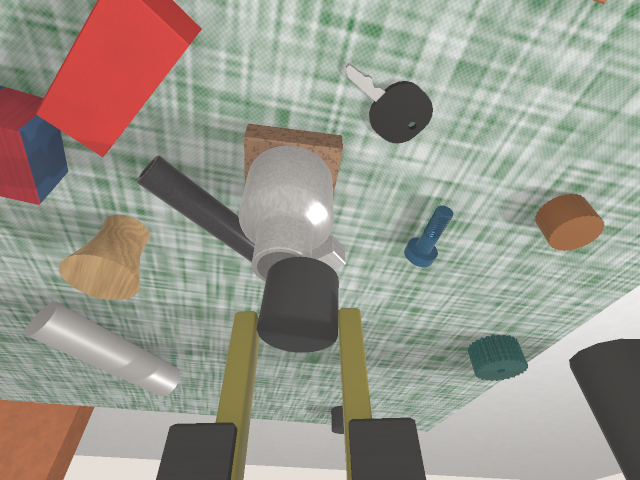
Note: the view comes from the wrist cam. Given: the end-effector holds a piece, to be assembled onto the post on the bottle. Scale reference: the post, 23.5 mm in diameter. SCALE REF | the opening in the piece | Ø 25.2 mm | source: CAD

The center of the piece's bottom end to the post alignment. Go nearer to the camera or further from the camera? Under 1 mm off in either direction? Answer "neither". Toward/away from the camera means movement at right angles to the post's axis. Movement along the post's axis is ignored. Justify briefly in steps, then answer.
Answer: Leading end at x=302, y=280, post at x=281, y=268
Gap along the axis ≈ 0.8 mm
Pushed straight on, it lands at x=302, y=278
Its miss has a component of 8.6 px further from the camera
Scale that way ≈ 1.57 px/mm
Offset = 8.6 / 1.57 = 5.5 mm
=> Nearer

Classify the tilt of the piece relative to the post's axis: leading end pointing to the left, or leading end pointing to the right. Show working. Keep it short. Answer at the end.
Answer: Leading end at x=302, y=280
20 mm back along its center line: x=298, y=323
If it were straight, that would be at x=300, y=323
The difference has a component of 2.5 px to the left
At about 2.76 px/mm, that's 2.5 / 2.76 = 0.9 mm
Its rear end leans asin(0.9 / 20) = 3° that way, so its leading end points to the right
=> Right
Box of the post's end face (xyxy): [252, 248, 310, 285]
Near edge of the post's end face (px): x=282, y=249
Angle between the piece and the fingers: 4°
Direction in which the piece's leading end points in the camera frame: [0.05, -0.72, 0.70]
